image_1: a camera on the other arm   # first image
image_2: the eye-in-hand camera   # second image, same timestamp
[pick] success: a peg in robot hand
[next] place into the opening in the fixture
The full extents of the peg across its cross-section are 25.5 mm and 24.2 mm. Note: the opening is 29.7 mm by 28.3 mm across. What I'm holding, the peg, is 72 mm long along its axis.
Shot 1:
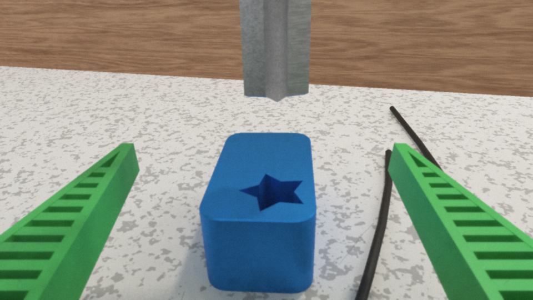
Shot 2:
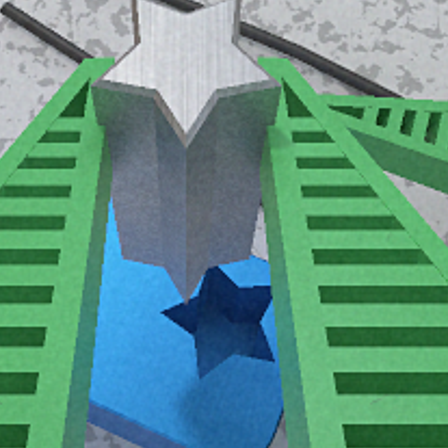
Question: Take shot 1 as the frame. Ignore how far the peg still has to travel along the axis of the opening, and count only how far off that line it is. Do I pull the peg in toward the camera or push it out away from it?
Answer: Pull it in toward the camera, 10.4 mm.
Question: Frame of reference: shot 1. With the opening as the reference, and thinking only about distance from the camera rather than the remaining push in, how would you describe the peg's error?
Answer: Further from the camera than the target
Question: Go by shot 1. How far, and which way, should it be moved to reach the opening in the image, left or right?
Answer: 1.4 mm left
